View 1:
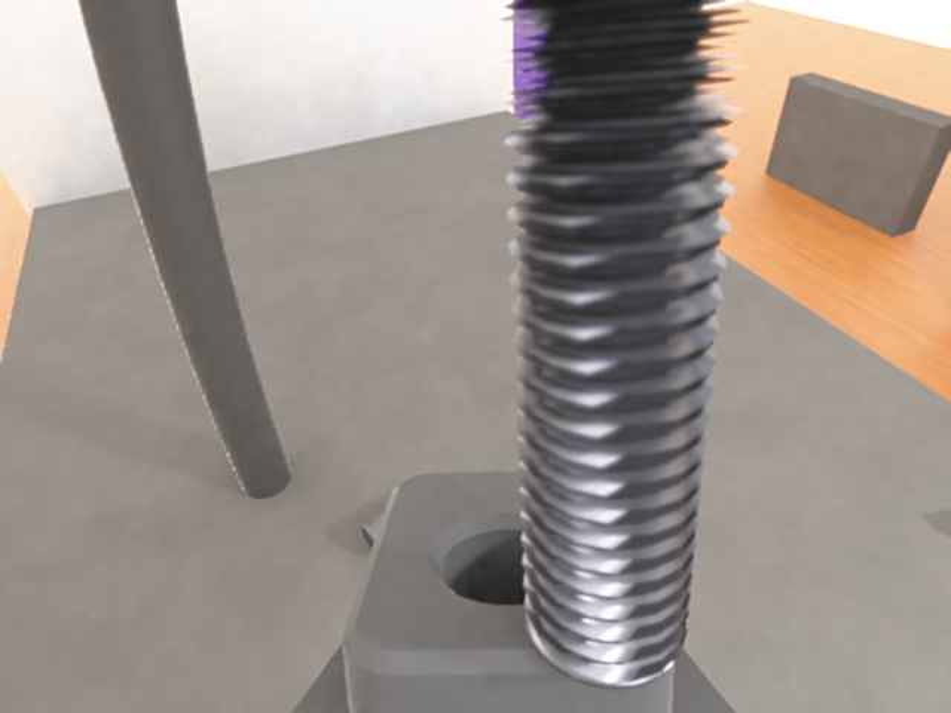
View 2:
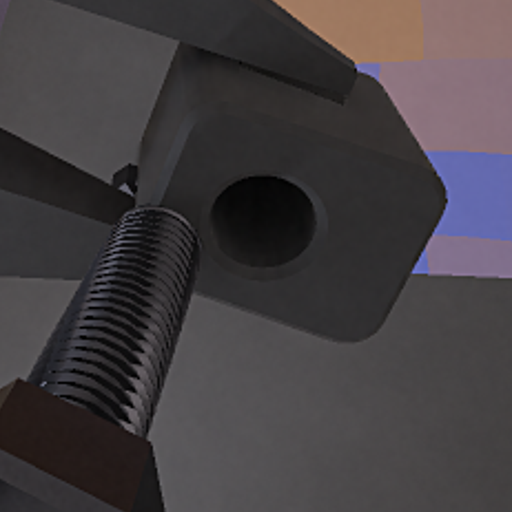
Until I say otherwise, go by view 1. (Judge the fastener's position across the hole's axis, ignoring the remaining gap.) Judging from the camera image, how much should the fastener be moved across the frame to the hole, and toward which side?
13.1 mm toward the left
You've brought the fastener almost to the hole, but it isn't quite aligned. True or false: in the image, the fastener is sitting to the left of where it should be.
False
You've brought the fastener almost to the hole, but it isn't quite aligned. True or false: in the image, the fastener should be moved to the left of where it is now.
True
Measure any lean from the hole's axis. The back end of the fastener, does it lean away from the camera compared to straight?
No
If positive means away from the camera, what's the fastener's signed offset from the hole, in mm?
-17.9 mm
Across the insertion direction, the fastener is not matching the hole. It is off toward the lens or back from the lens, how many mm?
Toward the lens, 17.9 mm.
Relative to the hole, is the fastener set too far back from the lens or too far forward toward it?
Too far forward toward the lens, 17.9 mm.
